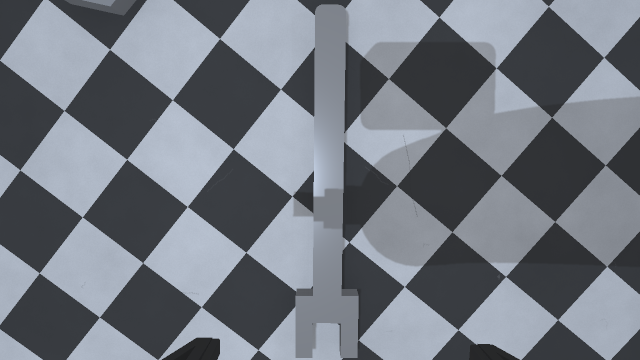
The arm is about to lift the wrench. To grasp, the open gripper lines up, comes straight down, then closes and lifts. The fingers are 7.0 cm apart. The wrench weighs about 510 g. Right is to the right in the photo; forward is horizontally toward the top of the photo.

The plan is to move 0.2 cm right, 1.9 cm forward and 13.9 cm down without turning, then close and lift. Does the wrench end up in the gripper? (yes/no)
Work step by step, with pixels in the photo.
Open fingertips: (279, 200) and (380, 203)
Their height above the table: 0.8 cm
Way in: clear.
The fingers overlap it by 0.4 cm from their tips.
Width at the pads: 1.9 cm
Once gripped, the pads press on it head-on.
Weight: about 510 g
Center of mass: (327, 205), 0.3 cm horizontally from the middle of where it's gripped
The pads can hold that.
Answer: yes
